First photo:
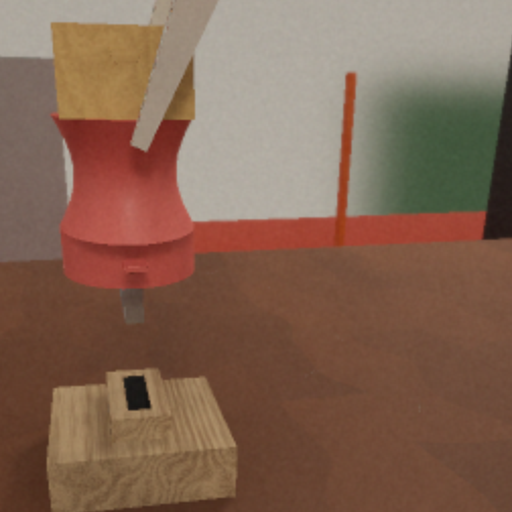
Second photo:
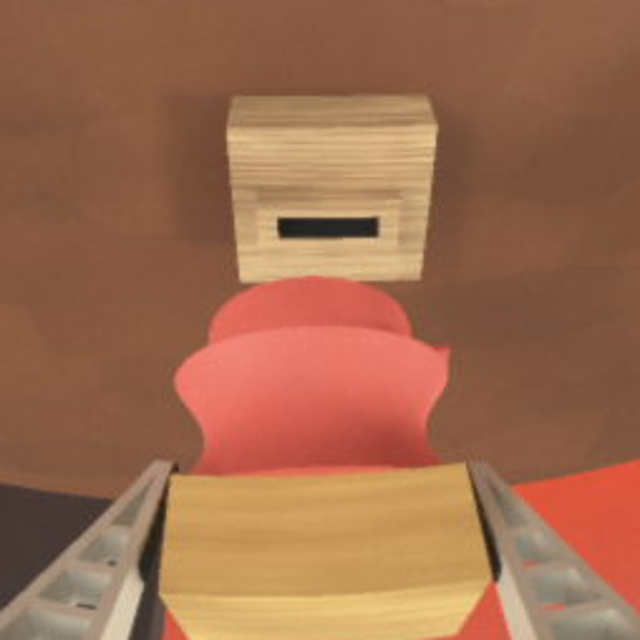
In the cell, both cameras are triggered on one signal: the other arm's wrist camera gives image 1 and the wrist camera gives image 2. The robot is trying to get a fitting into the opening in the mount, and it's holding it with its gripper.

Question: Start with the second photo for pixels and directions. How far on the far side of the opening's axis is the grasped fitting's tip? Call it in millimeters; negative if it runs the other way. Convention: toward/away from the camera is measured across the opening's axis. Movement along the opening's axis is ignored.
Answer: -0.2
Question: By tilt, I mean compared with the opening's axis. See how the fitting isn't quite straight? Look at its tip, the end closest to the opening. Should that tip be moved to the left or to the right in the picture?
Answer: Right
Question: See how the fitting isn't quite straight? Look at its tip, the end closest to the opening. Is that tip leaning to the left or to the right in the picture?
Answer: Left
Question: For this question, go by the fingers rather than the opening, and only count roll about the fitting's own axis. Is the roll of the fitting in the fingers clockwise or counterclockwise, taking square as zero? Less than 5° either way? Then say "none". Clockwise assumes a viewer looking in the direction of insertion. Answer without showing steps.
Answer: none
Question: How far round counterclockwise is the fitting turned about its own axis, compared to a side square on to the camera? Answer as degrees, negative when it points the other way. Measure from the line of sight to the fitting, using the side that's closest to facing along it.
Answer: -1
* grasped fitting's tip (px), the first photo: (131, 310)
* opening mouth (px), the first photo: (136, 391)
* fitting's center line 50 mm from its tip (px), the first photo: (124, 149)
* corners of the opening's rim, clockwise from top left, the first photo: (122, 376), (144, 375), (151, 408), (127, 410)
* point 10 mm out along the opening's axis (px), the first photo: (135, 364)
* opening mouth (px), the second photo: (328, 228)
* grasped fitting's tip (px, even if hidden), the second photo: (307, 296)
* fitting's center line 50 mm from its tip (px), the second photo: (317, 475)
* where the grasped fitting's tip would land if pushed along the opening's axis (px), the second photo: (307, 228)
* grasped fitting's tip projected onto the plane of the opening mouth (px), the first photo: (135, 385)
